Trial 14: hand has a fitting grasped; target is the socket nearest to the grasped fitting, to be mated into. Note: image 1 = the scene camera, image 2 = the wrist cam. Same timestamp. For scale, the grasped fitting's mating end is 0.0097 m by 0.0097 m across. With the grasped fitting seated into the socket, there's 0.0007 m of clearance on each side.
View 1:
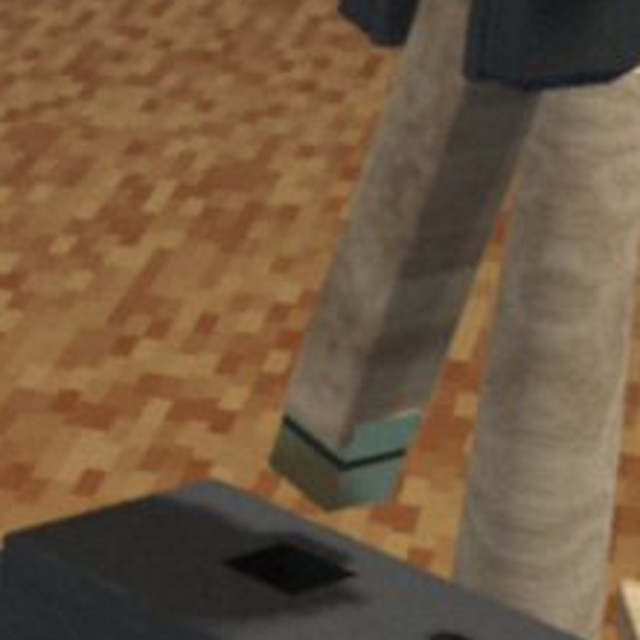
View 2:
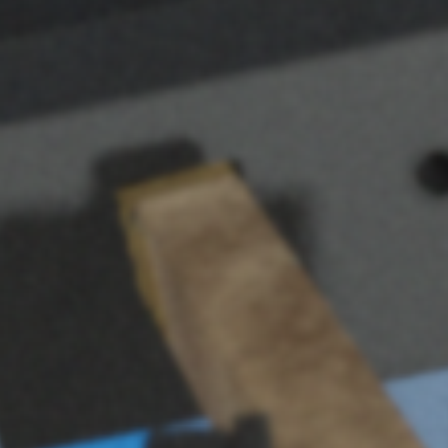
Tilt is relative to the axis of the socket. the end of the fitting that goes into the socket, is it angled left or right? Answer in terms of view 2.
left

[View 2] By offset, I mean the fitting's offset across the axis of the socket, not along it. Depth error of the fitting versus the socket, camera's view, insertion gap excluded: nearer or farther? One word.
nearer

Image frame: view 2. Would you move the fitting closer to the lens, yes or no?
No

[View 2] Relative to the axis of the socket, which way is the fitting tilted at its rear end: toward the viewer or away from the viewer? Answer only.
Toward

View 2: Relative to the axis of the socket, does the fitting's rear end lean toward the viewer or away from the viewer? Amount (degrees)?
Toward, 5 degrees
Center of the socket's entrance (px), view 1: (288, 568)
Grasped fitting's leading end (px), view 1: (327, 482)
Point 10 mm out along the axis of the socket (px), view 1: (298, 482)
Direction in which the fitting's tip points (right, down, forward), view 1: [-0.22, 0.85, 0.47]
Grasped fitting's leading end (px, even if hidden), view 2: (182, 224)
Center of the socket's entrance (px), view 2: (195, 225)
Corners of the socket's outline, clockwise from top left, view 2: (121, 184), (239, 158), (268, 266), (152, 291)
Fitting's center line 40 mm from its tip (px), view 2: (299, 422)
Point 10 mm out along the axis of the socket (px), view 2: (190, 273)
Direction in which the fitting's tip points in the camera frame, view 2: [-0.25, -0.31, 0.92]
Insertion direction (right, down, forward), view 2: [0.01, -0.38, 0.93]
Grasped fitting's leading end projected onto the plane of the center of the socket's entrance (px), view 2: (187, 182)
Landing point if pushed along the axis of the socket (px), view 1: (318, 561)

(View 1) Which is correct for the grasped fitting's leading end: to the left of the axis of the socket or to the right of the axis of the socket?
Right

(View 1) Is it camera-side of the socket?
No.

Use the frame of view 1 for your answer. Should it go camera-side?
Yes.
